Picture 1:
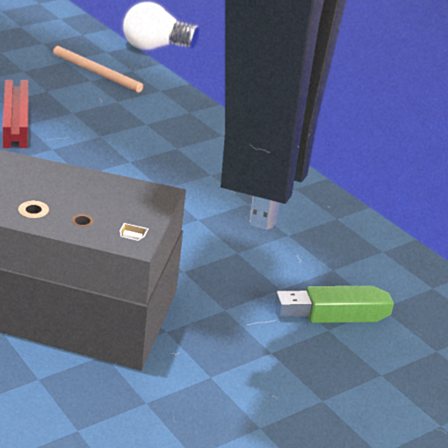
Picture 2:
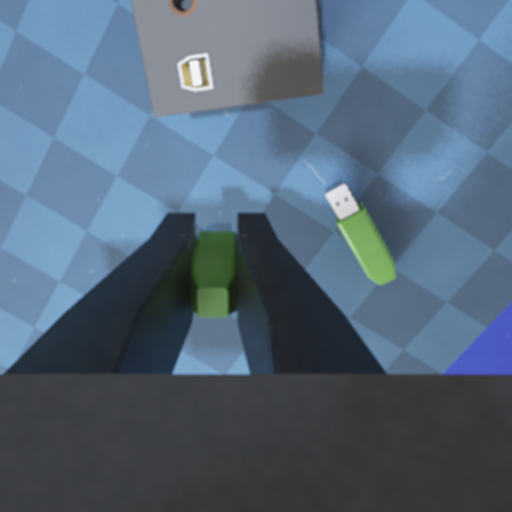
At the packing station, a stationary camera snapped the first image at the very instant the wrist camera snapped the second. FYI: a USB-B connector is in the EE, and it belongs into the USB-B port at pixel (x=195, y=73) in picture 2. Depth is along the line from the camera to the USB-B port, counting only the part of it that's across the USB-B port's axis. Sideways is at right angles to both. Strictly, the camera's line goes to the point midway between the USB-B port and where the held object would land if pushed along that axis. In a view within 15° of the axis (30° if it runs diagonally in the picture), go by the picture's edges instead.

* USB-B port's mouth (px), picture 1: [132, 232]
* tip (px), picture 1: [261, 223]
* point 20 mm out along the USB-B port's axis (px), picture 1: [136, 184]
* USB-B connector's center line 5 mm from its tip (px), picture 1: [263, 210]
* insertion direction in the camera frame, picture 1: [-0.01, 0.85, 0.53]
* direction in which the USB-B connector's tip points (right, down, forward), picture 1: [-0.02, 0.90, 0.44]
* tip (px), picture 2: [218, 235]
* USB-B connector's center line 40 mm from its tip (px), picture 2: [213, 294]
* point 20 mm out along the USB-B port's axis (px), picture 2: [182, 82]
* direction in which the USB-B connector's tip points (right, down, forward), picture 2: [0.00, -0.36, 0.93]
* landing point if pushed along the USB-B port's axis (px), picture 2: [224, 218]
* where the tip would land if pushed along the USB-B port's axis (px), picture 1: [256, 258]
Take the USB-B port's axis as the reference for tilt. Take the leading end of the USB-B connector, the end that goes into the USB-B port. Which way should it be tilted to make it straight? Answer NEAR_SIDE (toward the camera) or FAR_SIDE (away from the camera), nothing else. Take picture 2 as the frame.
NEAR_SIDE
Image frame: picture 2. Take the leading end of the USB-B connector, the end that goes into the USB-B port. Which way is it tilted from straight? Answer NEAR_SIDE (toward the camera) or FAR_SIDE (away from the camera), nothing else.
FAR_SIDE
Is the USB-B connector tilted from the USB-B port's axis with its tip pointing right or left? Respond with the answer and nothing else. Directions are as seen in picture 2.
left
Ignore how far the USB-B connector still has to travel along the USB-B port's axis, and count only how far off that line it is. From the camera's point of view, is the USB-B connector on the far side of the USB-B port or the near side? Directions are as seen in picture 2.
The far side
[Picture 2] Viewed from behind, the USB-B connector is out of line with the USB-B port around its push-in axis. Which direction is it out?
Clockwise
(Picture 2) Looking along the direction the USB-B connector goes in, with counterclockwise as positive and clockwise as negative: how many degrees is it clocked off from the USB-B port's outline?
-8°
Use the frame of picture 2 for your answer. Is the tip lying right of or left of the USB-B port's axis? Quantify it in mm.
right, 28.8 mm
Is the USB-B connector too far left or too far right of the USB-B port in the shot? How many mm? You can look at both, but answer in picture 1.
Right, 43.2 mm
